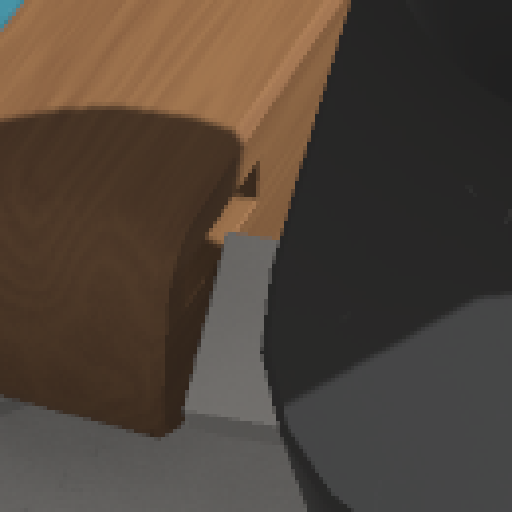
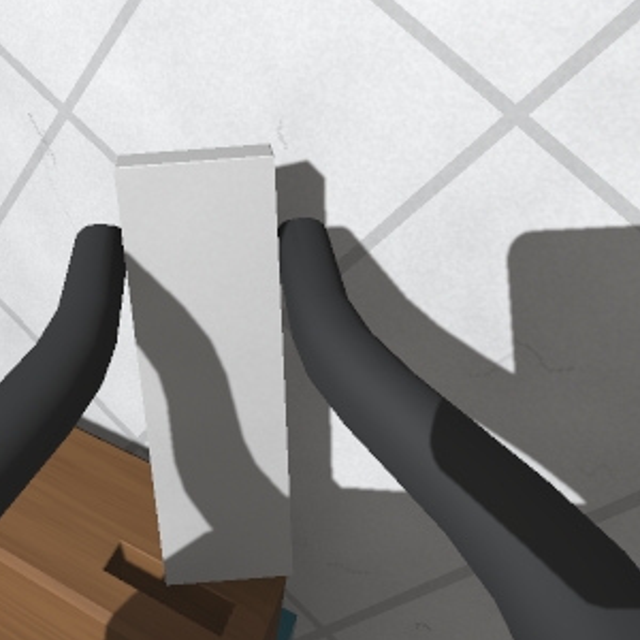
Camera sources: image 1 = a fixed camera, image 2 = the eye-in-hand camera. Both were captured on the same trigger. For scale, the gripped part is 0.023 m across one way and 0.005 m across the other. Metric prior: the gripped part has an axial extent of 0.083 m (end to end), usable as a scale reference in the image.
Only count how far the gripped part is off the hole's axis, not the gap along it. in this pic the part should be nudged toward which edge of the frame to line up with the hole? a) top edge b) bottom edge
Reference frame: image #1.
a

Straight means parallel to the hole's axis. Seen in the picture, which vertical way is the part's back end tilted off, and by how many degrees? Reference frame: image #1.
Up, 5°

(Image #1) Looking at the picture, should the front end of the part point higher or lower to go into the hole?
higher

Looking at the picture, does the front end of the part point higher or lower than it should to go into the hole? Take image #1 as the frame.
lower

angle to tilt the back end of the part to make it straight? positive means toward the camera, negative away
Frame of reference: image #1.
+7°

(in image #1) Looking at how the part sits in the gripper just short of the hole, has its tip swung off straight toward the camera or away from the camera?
Its tip has swung 7° toward the camera.

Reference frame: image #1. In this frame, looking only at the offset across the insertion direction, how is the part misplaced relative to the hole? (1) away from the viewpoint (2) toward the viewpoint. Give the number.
2
